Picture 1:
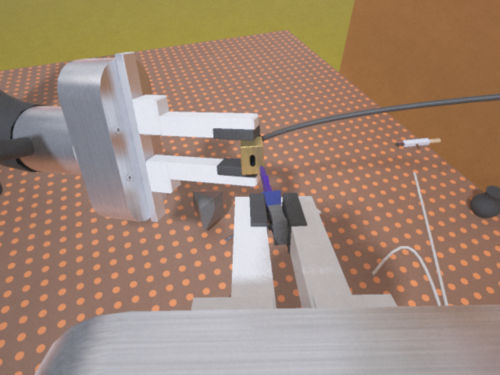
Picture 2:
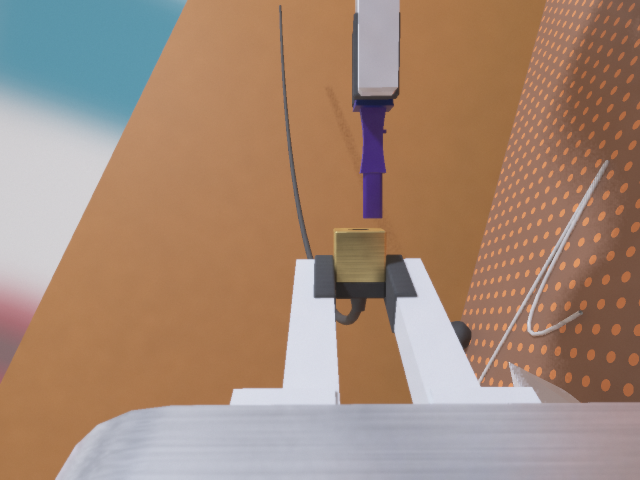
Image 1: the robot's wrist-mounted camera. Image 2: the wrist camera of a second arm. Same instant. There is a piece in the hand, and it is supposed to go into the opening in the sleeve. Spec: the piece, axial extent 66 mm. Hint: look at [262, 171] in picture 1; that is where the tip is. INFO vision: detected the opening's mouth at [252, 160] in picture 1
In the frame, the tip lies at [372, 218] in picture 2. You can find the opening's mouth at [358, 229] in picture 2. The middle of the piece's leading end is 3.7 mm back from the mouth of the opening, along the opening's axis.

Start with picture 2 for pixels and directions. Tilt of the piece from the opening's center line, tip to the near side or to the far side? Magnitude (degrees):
3° to the near side
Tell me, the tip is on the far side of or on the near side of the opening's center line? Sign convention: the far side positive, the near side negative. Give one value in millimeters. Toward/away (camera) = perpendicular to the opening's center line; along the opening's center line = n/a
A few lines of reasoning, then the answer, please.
Picture 2: tip at [372, 218], opening at [358, 229]
Picture 1: tip at [262, 171], opening at [252, 160]
Let g be the gap along the axis, d the offset away from picture 2's camera, and s the offset to the right in picture 2
s ≈ 5.1 mm
In picture 2 it looks 4.2 mm out along the axis: 1.0 g + 0.09 d = 4.2
In picture 1 it looks 5.0 mm across the axis (right is positive): 0.99 d - 0.17 s = 5.0
Solving: g = 3.7 mm, d = 5.9 mm
Answer: 5.9
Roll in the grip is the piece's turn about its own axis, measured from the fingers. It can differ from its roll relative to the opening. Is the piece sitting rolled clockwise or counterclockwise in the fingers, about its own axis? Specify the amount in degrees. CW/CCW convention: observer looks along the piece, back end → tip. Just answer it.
5° counterclockwise
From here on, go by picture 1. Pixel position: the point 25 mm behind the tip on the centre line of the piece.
[267, 189]
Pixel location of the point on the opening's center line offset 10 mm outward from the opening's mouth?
[253, 167]
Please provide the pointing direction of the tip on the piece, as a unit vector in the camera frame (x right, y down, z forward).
[-0.08, -0.44, 0.90]
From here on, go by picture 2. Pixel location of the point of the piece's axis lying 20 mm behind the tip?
[372, 164]
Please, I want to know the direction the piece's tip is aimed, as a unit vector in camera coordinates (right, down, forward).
[0.01, 1.00, 0.07]
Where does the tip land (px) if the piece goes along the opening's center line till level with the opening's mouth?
[372, 228]
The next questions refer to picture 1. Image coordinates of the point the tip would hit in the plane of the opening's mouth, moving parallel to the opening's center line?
[261, 168]
